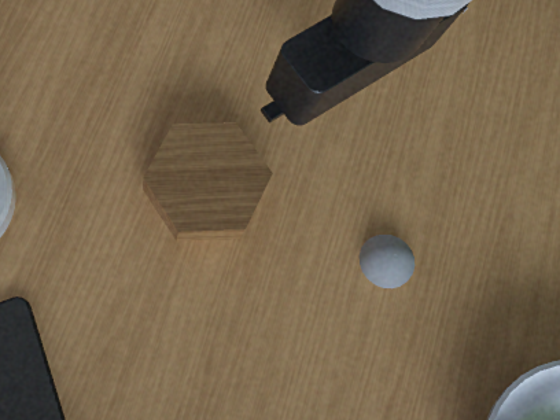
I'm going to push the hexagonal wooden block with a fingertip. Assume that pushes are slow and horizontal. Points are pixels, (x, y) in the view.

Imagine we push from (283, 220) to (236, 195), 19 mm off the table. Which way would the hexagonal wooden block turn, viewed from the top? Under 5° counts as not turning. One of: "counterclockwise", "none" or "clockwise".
none
